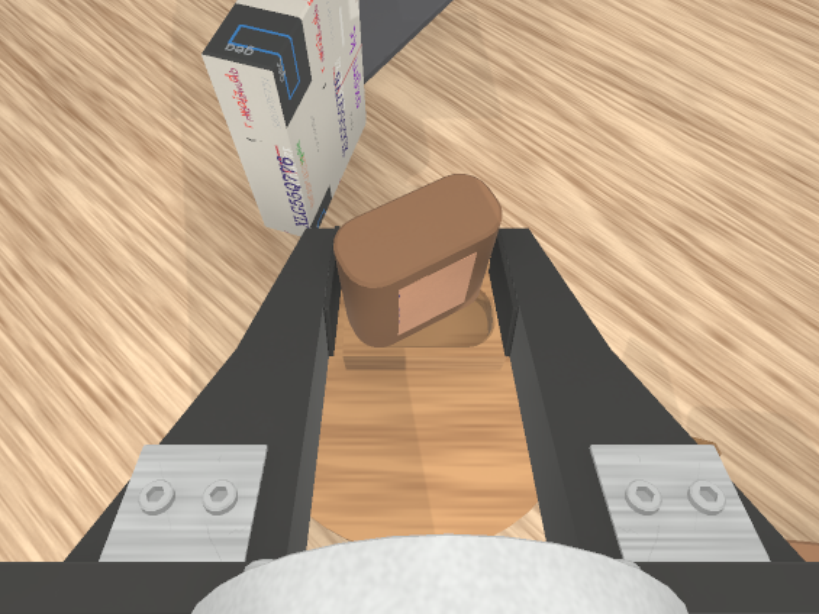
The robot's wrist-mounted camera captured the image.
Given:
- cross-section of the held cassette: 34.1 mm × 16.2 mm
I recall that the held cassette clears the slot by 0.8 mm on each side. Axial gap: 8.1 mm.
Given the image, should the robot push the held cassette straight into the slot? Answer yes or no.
No. Turn the held cassette 28° clockwise, as seen from its top. Shift the held cassette 2.8 mm right. Then push it straight in.
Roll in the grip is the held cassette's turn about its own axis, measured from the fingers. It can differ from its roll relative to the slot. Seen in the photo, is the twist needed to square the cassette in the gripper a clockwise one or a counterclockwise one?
It's a clockwise twist.
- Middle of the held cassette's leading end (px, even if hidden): [414, 299]
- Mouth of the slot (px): [423, 313]
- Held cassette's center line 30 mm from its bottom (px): [418, 239]
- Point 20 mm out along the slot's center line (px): [427, 278]
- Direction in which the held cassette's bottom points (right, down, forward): [0.00, 0.44, 0.90]
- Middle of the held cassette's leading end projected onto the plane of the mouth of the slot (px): [413, 312]
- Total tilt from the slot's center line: 1°
